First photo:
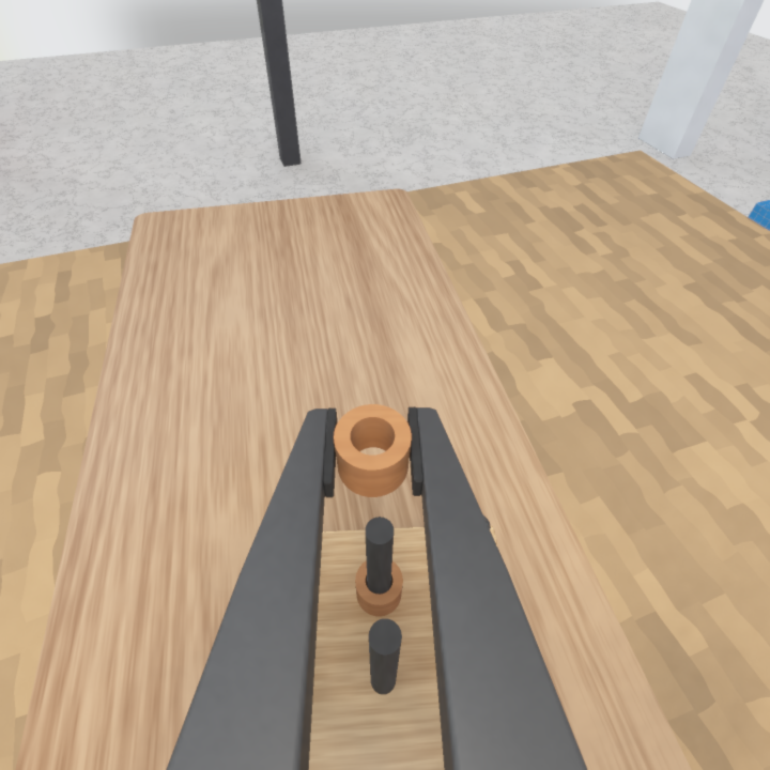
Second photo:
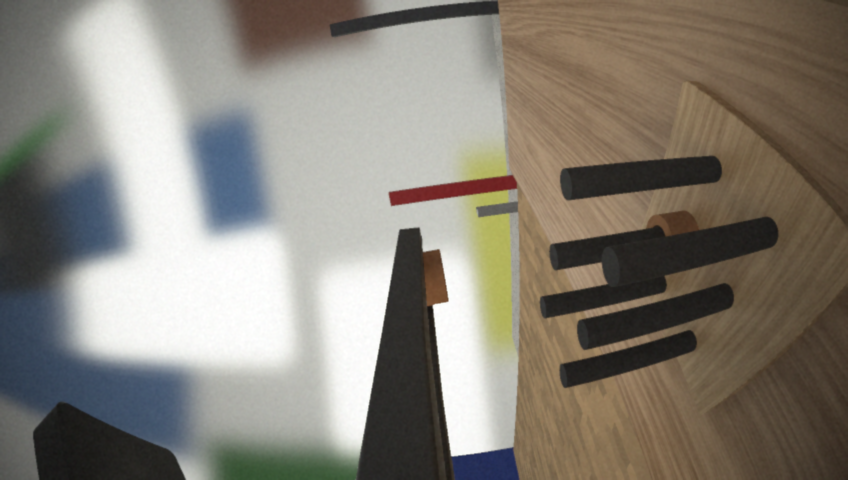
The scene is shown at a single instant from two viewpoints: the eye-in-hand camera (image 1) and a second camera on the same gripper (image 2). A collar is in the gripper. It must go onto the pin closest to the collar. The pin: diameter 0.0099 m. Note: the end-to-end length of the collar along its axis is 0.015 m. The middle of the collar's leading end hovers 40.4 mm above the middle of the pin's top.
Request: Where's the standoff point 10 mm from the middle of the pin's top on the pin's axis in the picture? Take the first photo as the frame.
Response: (379, 516)

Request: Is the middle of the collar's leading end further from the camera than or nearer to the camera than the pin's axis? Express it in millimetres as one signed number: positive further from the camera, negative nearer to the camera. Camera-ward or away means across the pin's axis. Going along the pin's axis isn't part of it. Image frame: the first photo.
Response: 0.5

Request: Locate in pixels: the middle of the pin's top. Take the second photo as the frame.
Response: (553, 257)

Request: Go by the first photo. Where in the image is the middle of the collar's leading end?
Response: (373, 465)

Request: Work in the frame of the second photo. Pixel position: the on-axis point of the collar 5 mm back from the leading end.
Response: (430, 277)

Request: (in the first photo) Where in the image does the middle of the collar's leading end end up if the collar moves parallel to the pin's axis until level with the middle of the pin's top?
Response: (373, 528)

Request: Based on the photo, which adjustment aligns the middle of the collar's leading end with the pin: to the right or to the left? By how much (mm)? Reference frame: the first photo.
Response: 1.9 mm right

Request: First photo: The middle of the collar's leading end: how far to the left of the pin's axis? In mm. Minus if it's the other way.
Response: 1.9

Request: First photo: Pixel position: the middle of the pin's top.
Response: (379, 530)

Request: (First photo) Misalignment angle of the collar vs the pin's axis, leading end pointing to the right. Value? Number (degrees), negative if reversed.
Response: 0

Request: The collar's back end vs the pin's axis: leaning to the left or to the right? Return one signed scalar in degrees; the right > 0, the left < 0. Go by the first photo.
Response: 0

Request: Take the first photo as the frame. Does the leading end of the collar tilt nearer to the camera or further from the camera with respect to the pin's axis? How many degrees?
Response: 3 degrees further

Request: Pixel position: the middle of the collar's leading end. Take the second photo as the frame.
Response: (444, 275)

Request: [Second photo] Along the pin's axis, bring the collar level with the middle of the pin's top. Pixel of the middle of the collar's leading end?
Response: (552, 259)

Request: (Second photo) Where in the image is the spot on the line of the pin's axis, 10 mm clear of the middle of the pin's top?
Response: (527, 261)

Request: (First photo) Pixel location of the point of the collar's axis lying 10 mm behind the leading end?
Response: (372, 446)

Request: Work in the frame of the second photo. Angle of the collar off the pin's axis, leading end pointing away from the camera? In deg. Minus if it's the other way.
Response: 2
